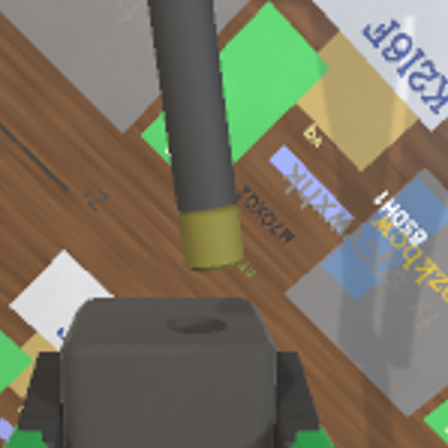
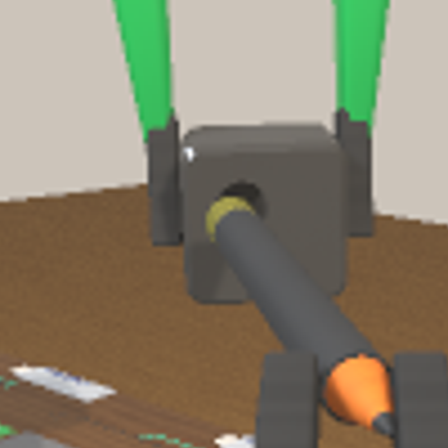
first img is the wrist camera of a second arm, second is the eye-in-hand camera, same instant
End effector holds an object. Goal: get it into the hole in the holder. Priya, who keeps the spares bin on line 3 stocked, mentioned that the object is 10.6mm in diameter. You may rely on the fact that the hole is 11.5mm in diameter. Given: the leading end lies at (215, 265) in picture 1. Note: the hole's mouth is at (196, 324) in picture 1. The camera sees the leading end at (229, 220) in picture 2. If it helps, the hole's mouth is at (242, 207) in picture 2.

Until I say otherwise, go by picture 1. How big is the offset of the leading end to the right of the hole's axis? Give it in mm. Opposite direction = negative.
3.3
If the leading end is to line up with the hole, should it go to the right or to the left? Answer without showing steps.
left
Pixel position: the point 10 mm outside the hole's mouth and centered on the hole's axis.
(196, 270)
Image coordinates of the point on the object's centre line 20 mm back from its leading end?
(200, 152)
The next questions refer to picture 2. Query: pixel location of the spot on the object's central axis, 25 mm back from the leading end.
(254, 252)
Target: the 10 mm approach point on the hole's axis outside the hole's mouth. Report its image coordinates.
(245, 219)
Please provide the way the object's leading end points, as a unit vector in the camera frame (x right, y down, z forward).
[-0.26, -0.28, 0.92]
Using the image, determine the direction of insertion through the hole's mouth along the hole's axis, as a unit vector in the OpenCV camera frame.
[-0.11, -0.30, 0.95]
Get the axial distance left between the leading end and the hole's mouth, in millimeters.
10.9 mm
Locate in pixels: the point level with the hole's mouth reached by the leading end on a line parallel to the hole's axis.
(227, 207)
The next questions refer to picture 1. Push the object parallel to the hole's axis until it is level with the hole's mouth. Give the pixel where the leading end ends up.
(214, 325)
